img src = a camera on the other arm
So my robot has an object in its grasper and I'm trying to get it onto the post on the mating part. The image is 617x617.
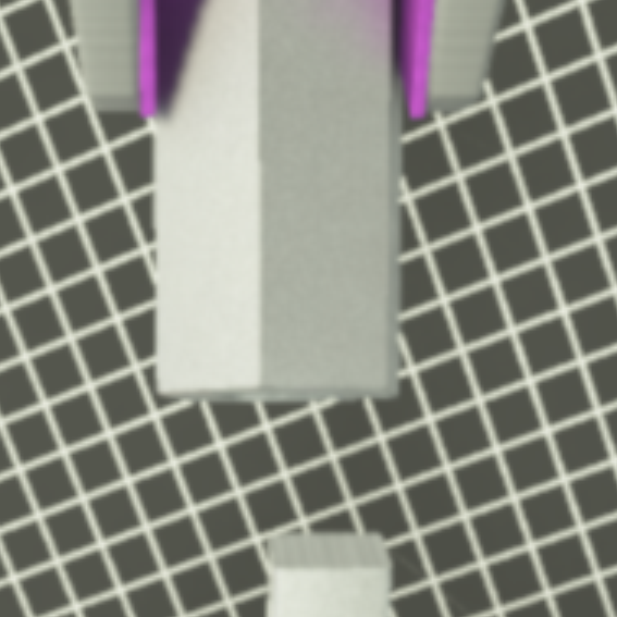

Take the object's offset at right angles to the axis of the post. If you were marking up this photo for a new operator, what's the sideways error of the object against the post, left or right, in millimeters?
Left, 4.3 mm

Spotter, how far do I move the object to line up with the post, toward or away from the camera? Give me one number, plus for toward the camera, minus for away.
+8.1 mm

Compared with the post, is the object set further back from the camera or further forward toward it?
Further back

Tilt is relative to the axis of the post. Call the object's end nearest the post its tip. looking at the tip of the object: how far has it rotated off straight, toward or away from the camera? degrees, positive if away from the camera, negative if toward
-15°

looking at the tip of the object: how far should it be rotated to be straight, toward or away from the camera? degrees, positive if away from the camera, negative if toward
+15°

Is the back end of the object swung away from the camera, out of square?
Yes
